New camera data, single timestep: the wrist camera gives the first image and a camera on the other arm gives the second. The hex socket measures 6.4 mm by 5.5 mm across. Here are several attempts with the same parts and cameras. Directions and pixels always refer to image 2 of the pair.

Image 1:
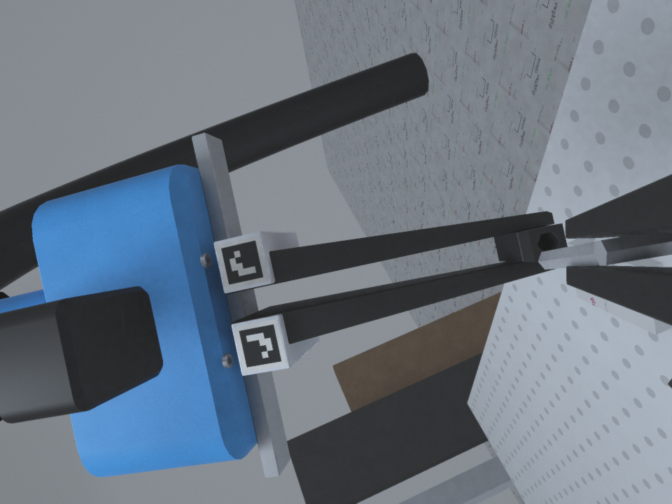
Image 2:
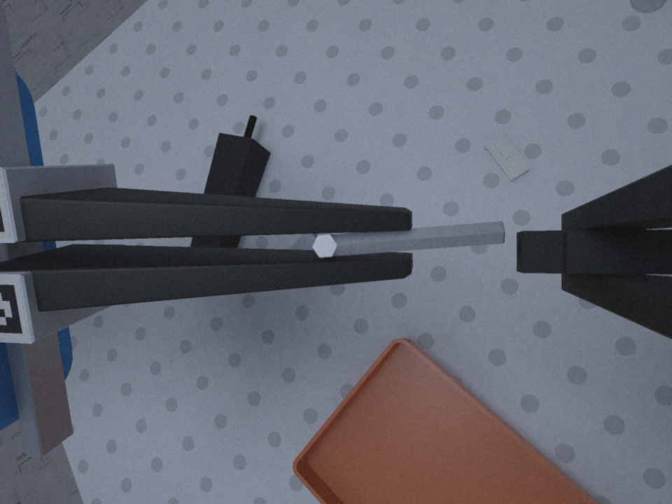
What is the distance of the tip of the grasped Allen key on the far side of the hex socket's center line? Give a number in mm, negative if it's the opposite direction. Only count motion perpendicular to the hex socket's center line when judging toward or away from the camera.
-3.0

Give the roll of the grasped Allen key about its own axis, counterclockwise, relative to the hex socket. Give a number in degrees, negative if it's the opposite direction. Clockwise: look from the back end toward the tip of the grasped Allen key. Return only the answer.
-2.7

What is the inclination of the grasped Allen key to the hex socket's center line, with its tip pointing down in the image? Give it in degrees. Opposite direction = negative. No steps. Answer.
-4.1
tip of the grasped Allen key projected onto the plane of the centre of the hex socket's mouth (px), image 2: (522, 232)

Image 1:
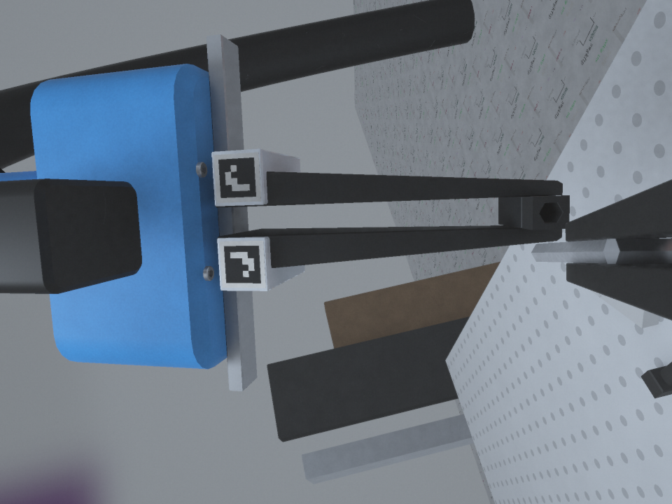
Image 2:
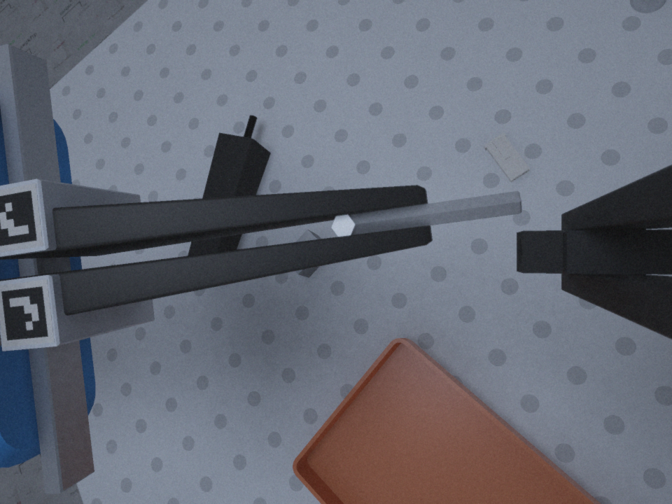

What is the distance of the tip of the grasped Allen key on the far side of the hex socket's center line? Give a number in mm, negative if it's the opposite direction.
-2.4

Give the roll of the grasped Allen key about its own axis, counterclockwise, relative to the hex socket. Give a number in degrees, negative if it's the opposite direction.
-1.8

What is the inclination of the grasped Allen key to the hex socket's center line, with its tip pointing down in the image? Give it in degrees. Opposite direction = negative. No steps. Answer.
-6.9
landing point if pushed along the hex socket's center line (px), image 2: (521, 202)

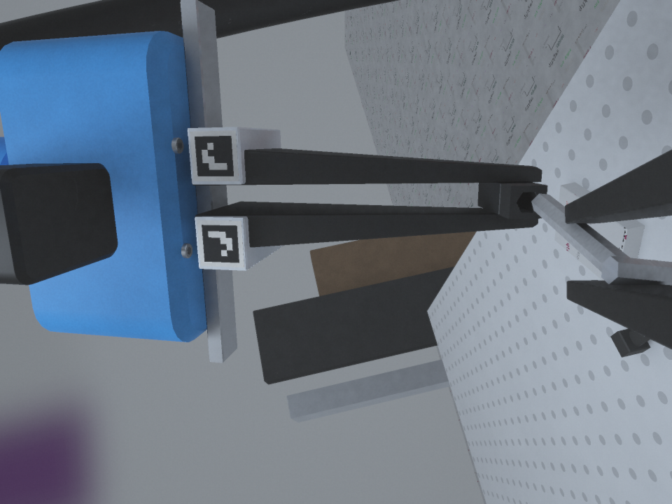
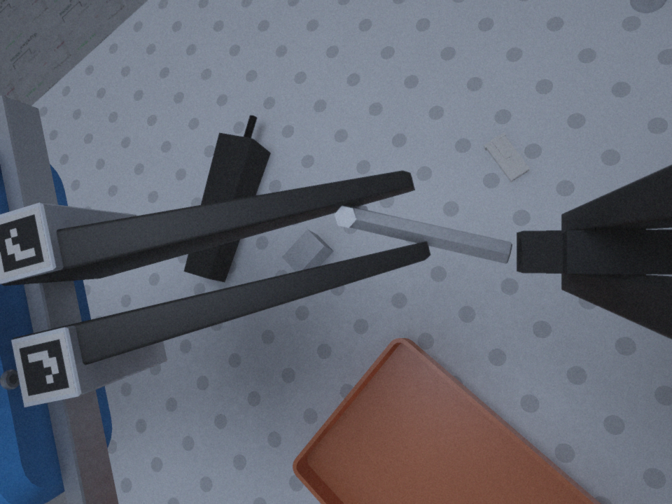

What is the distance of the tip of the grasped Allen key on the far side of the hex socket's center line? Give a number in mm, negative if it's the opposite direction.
2.7

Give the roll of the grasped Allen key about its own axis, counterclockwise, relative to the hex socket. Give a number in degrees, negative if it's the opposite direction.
-7.5

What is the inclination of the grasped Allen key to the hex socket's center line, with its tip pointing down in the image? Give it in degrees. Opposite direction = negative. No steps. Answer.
13.5
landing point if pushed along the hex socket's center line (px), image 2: (518, 253)

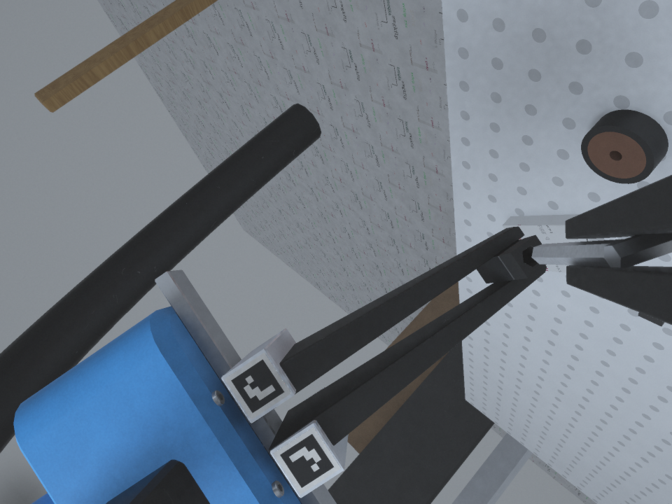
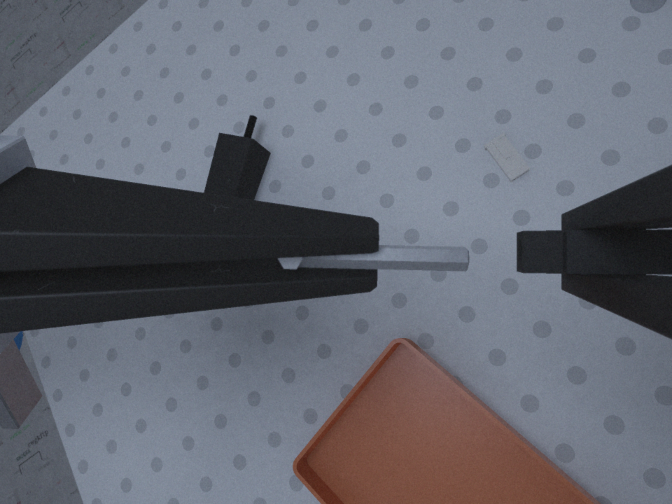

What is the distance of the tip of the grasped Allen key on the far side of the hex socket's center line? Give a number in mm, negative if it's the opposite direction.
-3.6

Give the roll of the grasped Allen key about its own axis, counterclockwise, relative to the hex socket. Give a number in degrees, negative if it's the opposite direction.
-14.9

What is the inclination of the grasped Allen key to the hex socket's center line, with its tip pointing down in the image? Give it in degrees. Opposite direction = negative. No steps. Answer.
1.2
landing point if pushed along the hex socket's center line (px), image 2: (522, 259)

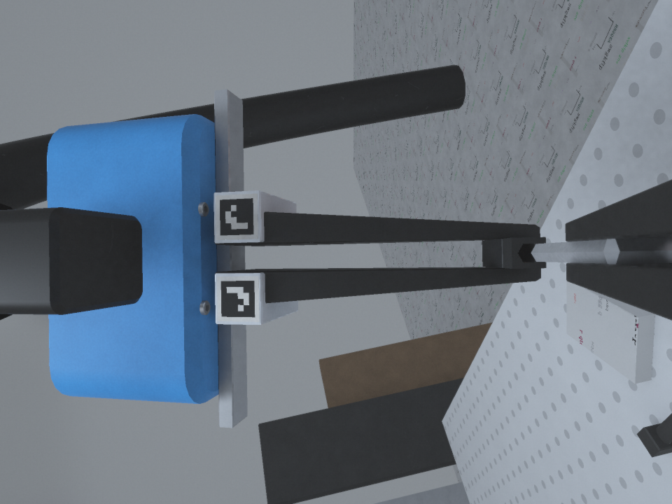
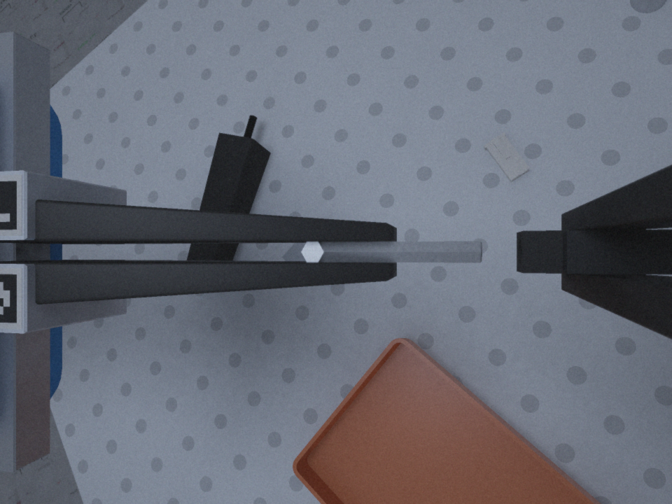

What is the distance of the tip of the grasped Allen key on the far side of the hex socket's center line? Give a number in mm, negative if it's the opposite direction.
0.0

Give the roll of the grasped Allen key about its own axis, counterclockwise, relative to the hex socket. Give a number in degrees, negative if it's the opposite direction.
0.0

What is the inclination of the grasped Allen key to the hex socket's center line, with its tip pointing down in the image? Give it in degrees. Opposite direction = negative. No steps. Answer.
0.0
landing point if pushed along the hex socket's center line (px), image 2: (519, 252)

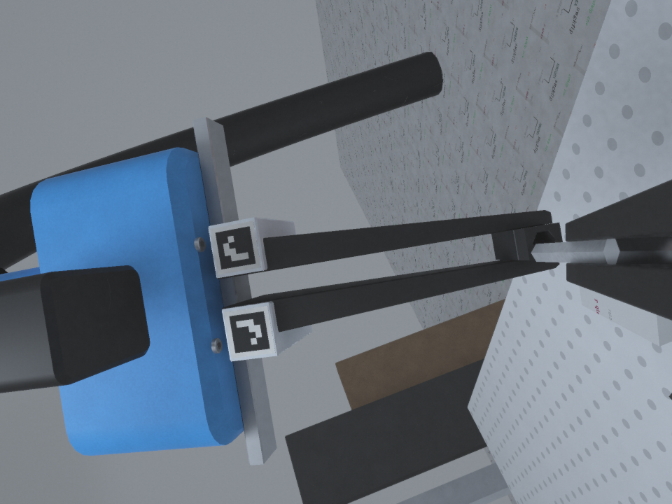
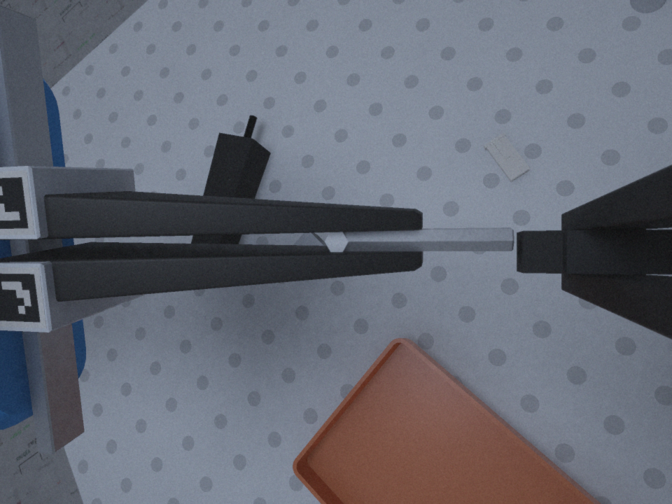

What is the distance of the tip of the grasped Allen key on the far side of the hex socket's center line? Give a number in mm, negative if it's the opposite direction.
-2.3

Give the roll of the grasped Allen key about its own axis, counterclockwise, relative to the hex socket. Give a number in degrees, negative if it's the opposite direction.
-8.6

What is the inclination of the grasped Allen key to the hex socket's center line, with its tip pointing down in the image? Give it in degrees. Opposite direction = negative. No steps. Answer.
0.0
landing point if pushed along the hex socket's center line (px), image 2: (521, 239)
